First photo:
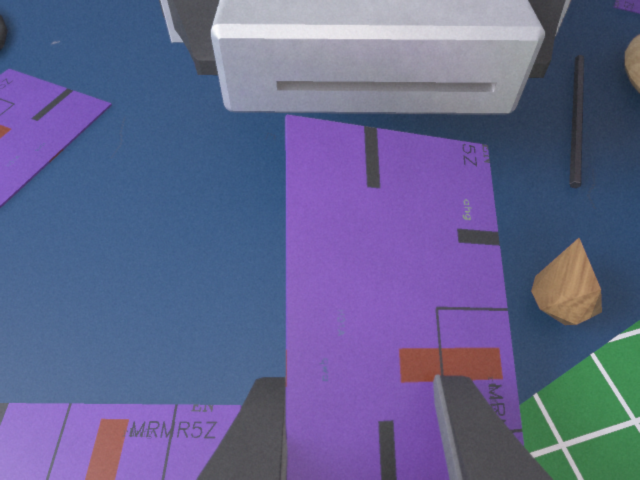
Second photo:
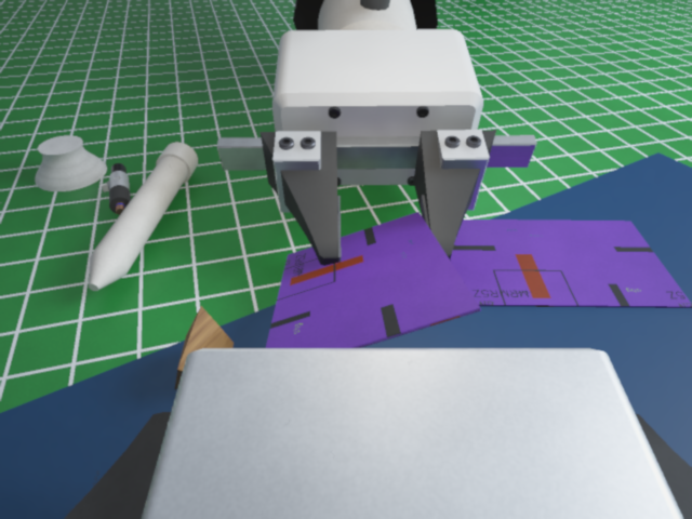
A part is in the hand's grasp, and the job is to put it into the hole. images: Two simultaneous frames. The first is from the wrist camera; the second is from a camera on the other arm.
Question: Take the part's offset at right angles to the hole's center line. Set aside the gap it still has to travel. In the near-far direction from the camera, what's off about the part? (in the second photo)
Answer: It's too far from the camera.
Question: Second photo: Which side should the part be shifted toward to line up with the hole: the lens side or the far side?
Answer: the lens side
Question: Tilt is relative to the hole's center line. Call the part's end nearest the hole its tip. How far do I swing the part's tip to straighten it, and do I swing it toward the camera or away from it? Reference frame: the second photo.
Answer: 22.5°, away from the camera
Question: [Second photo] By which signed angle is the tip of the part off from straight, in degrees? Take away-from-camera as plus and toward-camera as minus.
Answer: -22.5°
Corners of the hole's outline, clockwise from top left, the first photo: (276, 80), (496, 82), (493, 92), (276, 90)
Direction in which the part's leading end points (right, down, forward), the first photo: [-0.02, -0.97, 0.26]
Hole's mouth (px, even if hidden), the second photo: (376, 386)
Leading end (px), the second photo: (368, 344)
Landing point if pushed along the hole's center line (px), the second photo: (370, 395)
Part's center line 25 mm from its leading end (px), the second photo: (361, 299)
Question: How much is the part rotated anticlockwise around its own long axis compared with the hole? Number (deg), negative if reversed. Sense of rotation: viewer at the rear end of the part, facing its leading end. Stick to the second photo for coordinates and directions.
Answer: -18.2
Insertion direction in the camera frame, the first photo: [0.01, -0.79, 0.61]
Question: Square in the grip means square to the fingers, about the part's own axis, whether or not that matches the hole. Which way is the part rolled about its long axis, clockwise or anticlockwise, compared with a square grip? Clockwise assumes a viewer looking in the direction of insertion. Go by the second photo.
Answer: Clockwise
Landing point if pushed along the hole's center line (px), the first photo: (389, 97)
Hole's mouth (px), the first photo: (385, 86)
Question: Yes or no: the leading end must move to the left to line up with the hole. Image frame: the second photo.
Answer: No
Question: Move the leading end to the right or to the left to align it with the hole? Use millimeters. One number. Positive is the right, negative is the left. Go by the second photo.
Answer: 1.5
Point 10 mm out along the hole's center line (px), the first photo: (389, 111)
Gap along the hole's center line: 13.4 mm
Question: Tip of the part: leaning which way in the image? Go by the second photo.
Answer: Right
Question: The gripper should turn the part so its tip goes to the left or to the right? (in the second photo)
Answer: So the tip goes to the left.
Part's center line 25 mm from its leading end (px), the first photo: (400, 229)
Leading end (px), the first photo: (393, 131)
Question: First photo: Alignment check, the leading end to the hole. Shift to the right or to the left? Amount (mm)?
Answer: 0.5 mm left
